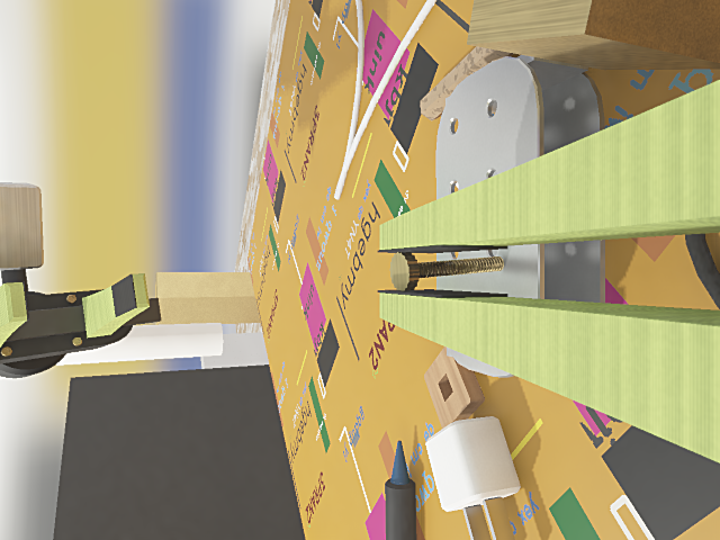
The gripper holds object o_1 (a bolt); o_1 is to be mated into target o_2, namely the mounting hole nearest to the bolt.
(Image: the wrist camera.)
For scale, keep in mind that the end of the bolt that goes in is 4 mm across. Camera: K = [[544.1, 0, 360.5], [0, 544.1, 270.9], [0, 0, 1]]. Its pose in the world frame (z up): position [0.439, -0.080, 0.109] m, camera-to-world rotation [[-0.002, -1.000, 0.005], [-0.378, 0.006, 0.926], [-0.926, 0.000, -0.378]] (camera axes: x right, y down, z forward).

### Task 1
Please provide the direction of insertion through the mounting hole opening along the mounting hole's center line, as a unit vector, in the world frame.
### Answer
[0.00, 0.00, -1.00]
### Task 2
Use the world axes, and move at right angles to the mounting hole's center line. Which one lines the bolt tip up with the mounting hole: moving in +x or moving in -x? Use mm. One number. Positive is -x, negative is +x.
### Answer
-4.1
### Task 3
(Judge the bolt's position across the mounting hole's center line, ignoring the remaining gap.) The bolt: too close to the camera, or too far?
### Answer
Too close
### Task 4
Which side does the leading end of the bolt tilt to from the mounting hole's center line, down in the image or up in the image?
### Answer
Up
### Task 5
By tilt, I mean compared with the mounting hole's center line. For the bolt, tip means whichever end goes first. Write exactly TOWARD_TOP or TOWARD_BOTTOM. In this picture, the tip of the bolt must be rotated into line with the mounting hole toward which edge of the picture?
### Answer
TOWARD_BOTTOM
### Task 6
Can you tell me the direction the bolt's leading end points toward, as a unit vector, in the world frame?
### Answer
[0.07, 0.05, -1.00]
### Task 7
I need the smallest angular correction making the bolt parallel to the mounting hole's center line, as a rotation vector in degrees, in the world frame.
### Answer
[-3, 4, 0]
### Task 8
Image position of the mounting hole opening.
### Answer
(491, 248)
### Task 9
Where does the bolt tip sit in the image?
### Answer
(499, 263)
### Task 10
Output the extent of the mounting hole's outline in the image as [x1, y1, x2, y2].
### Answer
[486, 240, 496, 257]
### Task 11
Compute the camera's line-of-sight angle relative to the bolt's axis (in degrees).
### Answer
51 degrees
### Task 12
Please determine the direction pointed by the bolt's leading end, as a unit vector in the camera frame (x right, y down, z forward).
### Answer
[0.90, -0.07, 0.42]
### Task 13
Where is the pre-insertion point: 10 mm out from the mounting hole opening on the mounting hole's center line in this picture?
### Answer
(459, 248)
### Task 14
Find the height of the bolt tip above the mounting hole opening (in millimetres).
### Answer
0.3 mm
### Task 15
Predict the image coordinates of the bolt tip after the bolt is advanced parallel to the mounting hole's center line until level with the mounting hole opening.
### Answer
(500, 263)
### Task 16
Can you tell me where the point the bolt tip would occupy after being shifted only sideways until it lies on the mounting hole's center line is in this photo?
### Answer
(490, 248)
